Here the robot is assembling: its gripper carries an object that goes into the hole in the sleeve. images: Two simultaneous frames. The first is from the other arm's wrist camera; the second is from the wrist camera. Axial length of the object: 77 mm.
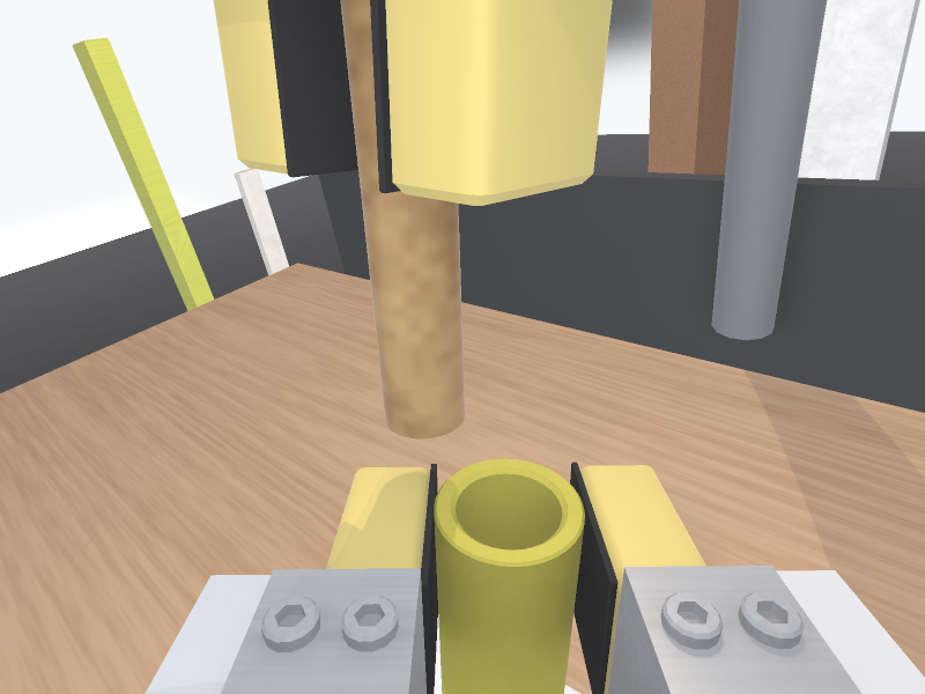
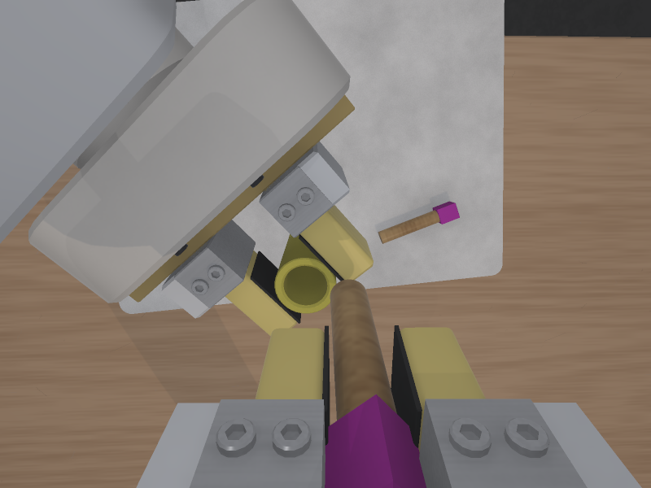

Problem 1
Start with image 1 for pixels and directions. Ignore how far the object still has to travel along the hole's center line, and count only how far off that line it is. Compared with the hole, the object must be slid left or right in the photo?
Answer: Right
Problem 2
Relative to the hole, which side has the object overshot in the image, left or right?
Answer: Left
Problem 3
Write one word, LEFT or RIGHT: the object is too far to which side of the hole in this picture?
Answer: LEFT
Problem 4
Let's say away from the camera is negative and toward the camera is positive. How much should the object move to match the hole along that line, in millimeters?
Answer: +8.7 mm
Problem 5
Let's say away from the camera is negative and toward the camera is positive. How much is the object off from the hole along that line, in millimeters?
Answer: -8.7 mm
